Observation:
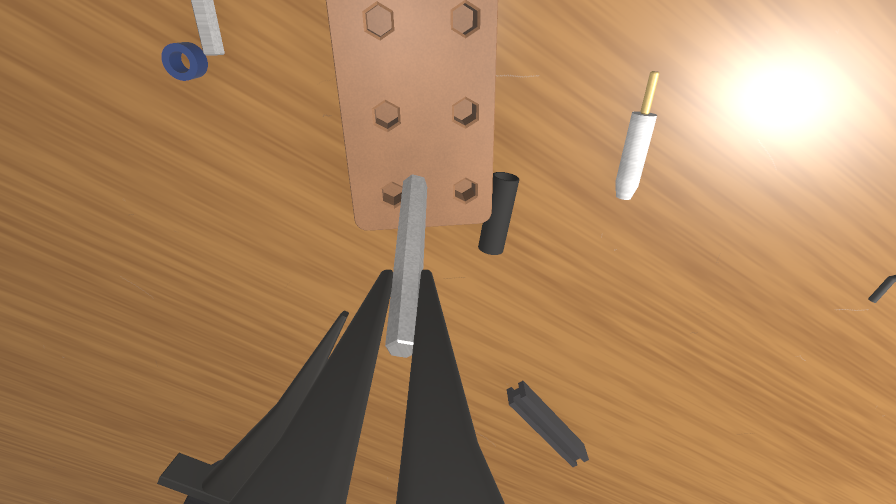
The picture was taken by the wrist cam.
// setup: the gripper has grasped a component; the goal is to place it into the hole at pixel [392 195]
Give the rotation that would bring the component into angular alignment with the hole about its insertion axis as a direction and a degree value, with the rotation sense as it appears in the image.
clockwise 11.6 deg
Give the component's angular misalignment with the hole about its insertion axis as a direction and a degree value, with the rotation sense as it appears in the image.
anticlockwise 11.6 deg
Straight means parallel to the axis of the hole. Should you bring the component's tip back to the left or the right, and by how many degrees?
The left, 6.2°
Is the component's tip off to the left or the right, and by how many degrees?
The right, 6.2°
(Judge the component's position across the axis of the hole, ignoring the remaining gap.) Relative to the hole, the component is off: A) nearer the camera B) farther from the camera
A
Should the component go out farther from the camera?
Yes
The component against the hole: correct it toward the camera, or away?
away
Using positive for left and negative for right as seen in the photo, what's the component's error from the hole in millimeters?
-9 mm
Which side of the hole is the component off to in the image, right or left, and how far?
Right, 9 mm
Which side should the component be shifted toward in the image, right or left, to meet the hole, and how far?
Left, 9 mm
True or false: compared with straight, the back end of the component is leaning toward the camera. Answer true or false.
false
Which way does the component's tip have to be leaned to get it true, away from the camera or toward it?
Away
